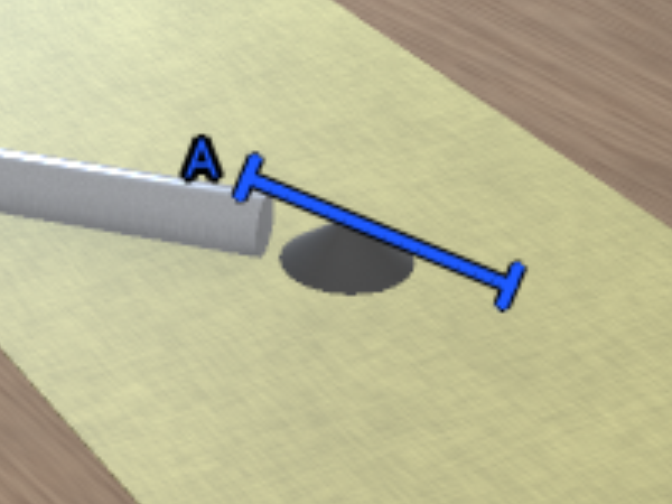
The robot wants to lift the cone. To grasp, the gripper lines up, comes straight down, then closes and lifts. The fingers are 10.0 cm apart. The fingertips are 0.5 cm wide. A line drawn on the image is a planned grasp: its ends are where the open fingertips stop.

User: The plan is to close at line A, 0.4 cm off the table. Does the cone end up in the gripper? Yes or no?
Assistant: No
